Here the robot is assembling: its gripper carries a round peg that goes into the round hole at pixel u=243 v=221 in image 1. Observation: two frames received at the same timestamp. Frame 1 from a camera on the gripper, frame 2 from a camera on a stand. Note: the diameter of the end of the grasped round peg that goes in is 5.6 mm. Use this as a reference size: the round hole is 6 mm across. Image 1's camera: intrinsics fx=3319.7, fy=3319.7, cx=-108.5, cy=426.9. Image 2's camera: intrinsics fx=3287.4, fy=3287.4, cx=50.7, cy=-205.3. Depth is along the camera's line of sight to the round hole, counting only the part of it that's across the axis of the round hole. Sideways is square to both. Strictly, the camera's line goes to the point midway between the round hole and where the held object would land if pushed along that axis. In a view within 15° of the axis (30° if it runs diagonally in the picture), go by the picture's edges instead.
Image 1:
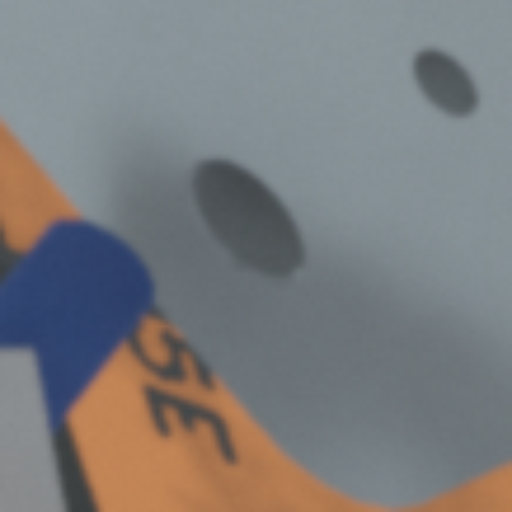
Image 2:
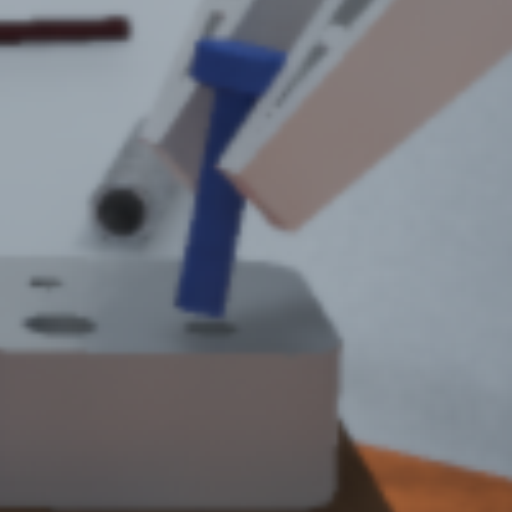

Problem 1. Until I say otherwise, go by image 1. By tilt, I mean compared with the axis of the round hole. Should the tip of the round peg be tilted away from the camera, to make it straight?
No

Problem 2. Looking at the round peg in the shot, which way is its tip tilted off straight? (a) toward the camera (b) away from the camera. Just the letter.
b

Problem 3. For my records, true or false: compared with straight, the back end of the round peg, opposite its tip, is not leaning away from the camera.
True

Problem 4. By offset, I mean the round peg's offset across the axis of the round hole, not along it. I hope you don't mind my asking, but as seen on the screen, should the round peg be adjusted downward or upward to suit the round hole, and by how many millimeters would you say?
Downward, 3 mm

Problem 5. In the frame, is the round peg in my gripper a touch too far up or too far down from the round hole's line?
up

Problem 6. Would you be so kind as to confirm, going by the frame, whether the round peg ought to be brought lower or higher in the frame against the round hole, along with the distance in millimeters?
Lower, 3 mm

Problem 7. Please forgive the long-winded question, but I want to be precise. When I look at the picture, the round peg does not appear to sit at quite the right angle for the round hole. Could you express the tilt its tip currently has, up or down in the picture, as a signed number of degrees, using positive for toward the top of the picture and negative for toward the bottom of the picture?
+9°

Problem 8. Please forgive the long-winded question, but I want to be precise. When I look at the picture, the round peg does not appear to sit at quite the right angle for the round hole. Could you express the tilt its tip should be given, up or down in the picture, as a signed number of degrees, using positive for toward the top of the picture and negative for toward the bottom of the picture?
-9°

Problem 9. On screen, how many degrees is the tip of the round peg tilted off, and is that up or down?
9°, up

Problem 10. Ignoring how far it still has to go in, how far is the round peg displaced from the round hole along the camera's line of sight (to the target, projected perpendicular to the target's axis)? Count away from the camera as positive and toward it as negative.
+5 mm

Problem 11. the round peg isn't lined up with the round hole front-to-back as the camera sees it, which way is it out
back, away from the camera

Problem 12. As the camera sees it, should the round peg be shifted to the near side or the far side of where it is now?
the near side
